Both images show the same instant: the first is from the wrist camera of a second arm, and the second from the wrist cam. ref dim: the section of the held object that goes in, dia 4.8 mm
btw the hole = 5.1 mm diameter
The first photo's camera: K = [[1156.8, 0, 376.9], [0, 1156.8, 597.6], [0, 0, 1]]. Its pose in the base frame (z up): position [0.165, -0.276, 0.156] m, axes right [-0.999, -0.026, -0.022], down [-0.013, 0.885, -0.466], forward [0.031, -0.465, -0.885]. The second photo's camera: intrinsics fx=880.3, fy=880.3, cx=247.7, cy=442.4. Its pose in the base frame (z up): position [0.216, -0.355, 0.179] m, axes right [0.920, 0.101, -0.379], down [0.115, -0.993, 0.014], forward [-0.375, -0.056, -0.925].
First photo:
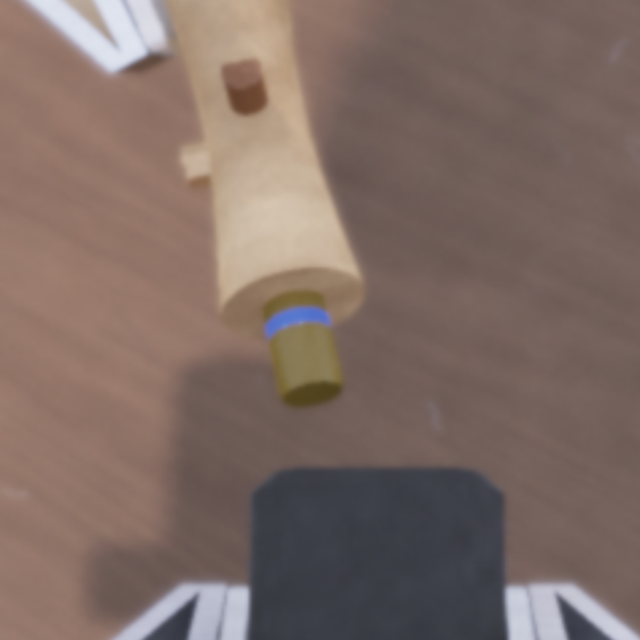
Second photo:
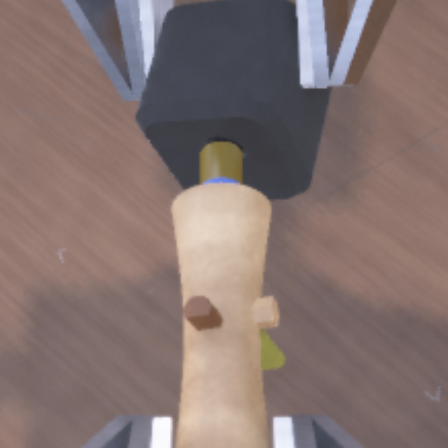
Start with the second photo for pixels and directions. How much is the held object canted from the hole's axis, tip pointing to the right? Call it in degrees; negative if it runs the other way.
-13
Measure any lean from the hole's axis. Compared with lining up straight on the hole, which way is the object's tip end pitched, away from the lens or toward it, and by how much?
Away from the lens, 2°
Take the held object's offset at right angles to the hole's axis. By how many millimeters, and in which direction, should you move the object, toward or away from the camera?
7.4 mm away from the camera
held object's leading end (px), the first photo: (312, 394)
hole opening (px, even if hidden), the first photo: (362, 485)
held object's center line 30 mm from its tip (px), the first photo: (237, 43)
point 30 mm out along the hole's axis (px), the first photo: (363, 126)
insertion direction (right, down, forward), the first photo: [0.00, 0.99, -0.13]
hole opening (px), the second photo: (224, 150)
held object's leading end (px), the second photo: (221, 153)
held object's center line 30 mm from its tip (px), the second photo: (222, 406)
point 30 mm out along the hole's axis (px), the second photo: (166, 376)
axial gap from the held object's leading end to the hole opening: 5.3 mm
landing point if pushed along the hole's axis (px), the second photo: (231, 114)
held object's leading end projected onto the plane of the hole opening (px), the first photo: (312, 465)
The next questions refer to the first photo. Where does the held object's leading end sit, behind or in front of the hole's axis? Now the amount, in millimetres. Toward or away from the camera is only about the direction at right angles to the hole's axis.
in front, 6.3 mm
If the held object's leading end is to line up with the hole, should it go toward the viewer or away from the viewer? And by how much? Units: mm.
away, 6.3 mm
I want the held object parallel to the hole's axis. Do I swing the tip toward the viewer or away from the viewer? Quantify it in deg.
away, 5°
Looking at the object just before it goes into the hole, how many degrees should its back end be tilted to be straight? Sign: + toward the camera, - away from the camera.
+5°
